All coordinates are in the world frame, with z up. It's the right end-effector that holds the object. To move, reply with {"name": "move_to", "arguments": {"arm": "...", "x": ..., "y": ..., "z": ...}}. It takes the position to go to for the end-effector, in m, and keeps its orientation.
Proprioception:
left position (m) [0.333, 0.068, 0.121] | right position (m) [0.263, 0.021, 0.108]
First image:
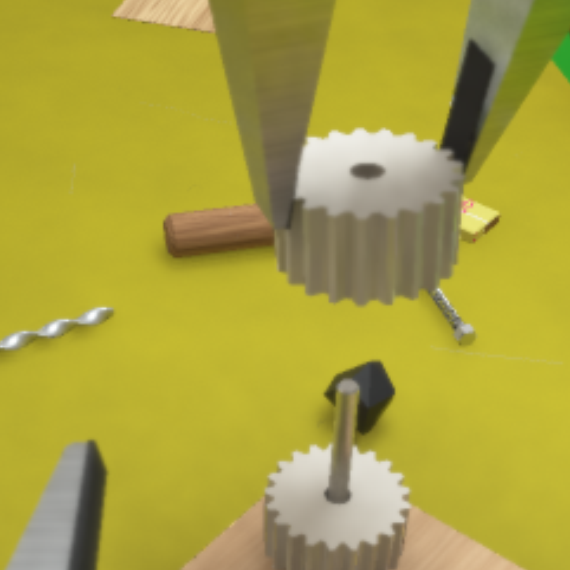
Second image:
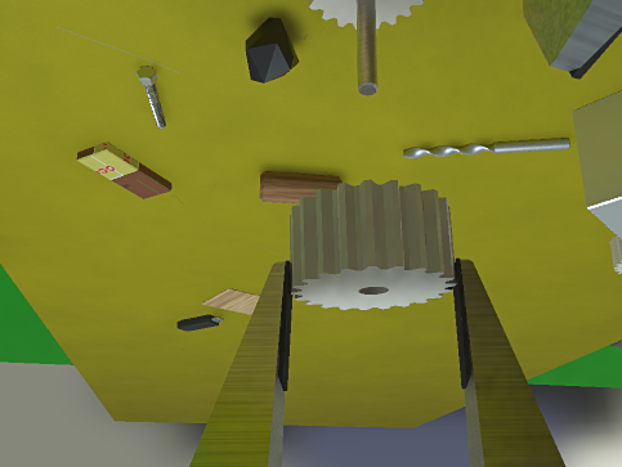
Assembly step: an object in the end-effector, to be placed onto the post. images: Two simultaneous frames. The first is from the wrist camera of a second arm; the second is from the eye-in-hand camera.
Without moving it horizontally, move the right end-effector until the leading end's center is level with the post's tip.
{"name": "move_to", "arguments": {"arm": "right", "x": 0.263, "y": 0.021, "z": 0.073}}
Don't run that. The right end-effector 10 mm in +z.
{"name": "move_to", "arguments": {"arm": "right", "x": 0.263, "y": 0.021, "z": 0.118}}
